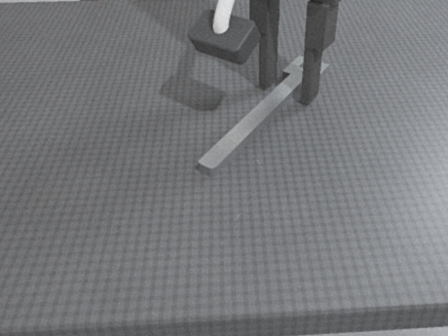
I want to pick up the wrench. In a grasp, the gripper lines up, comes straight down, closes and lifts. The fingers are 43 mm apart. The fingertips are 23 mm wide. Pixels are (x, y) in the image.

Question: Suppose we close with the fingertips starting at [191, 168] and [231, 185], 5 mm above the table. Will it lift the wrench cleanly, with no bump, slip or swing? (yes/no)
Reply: no
